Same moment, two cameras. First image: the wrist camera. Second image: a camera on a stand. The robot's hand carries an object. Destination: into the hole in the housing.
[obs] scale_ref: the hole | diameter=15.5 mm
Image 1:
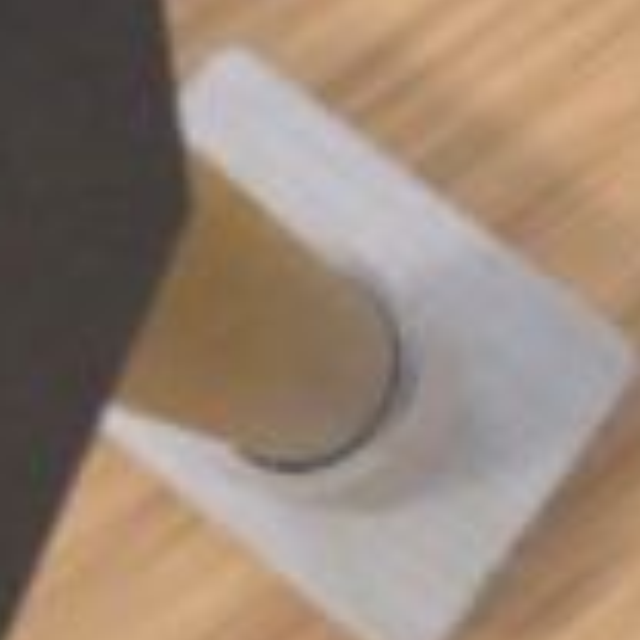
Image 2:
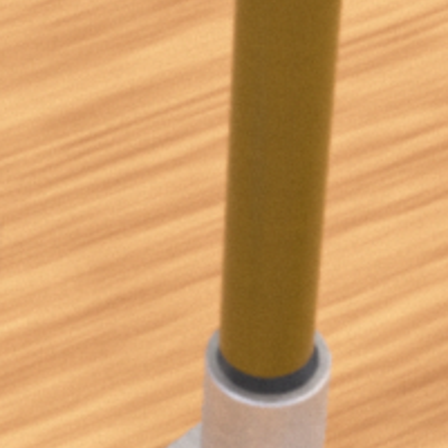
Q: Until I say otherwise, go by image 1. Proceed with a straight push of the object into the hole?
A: Yes. It's lined up and straight, so push it straight in.
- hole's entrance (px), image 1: [301, 368]
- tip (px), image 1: [299, 363]
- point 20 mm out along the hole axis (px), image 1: [255, 342]
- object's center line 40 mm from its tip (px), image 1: [199, 306]
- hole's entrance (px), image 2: [268, 356]
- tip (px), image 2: [266, 340]
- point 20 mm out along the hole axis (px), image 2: [274, 264]
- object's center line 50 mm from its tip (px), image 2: [282, 94]
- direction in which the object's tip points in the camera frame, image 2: [-0.03, 0.75, 0.66]
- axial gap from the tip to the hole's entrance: 3.4 mm
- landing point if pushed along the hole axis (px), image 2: [265, 356]
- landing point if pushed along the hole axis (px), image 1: [306, 367]
